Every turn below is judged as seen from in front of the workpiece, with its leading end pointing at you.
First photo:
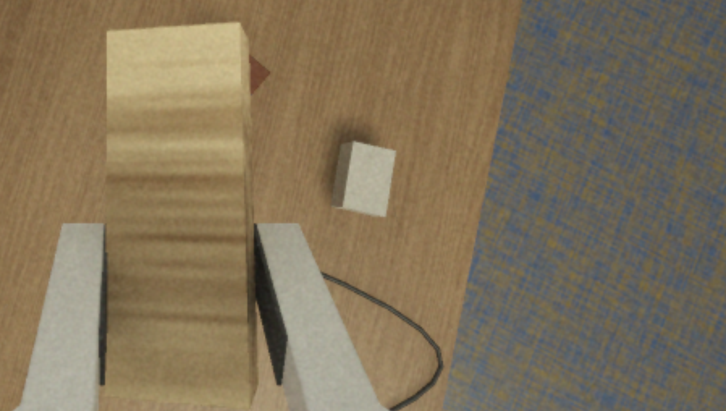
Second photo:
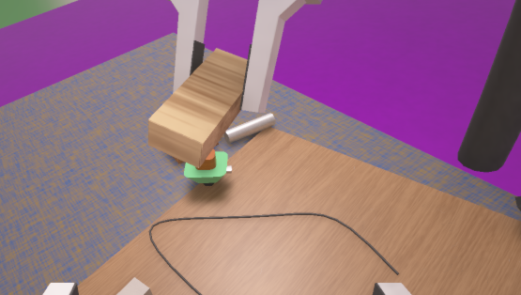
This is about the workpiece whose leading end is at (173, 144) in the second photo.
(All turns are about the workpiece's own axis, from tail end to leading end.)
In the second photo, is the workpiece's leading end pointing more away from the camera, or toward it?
toward
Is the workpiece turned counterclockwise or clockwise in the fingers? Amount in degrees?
16.2° clockwise
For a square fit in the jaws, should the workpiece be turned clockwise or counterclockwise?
counterclockwise
